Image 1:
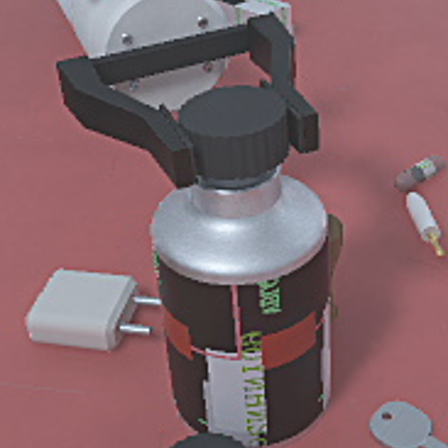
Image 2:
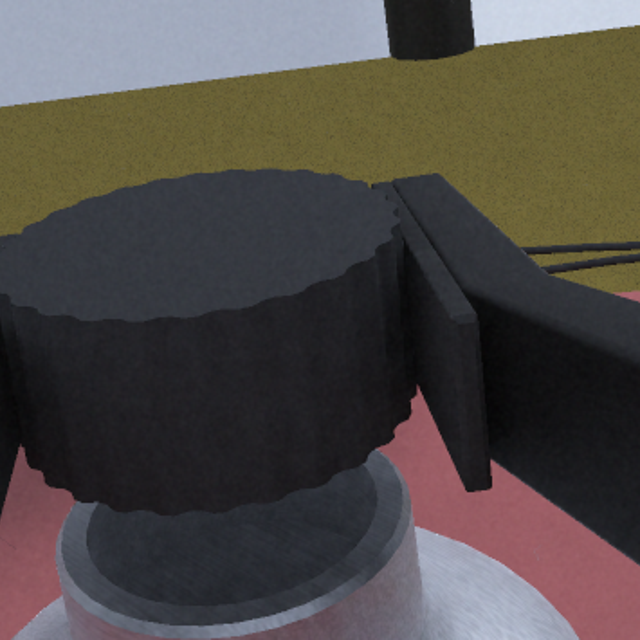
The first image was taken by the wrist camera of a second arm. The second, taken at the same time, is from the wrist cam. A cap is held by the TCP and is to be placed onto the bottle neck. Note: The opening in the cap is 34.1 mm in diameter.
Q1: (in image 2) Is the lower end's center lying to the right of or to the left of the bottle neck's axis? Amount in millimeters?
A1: right, 0.5 mm
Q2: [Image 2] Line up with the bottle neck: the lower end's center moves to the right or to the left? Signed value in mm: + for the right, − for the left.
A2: -0.5
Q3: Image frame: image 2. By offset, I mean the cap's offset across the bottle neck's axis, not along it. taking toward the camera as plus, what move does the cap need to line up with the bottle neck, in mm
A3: +4.7 mm
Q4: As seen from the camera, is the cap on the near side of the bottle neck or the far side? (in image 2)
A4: far
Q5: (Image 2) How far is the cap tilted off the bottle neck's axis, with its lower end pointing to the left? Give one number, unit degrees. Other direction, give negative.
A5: 1
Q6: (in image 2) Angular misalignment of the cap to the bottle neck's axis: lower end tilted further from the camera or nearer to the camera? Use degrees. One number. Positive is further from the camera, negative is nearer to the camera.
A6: 1
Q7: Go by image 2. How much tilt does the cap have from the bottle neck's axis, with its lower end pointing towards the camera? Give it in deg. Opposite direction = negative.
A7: -1
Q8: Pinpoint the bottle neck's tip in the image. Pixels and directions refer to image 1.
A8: (234,166)
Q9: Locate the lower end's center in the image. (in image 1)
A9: (236,151)
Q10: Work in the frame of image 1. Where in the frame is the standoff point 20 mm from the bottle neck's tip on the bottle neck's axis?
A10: (230,118)
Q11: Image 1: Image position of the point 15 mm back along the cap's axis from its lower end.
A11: (232,114)
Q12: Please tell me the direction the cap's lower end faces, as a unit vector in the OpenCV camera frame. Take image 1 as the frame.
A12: [0.09, 0.89, 0.44]
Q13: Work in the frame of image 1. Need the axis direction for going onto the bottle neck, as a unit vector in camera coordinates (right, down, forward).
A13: [0.07, 0.89, 0.45]
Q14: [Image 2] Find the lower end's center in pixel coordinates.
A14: (218,395)
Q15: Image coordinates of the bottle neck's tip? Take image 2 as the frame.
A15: (231,507)
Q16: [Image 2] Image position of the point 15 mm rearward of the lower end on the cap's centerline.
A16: (196,250)
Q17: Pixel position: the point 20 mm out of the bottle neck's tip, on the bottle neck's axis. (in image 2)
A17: (197,310)
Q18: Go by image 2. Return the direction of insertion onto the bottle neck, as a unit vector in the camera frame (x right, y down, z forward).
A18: [0.15, 0.97, 0.20]
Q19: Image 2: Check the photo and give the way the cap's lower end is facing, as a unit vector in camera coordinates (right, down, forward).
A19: [0.13, 0.97, 0.22]
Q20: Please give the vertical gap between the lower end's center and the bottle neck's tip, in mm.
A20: 9.1 mm
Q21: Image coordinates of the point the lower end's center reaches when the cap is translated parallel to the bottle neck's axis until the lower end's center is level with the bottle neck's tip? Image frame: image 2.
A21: (232,479)
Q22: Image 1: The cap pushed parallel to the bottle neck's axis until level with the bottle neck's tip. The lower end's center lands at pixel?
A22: (238,172)
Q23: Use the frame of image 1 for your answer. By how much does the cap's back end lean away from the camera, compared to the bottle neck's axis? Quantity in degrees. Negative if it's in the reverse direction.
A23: 1
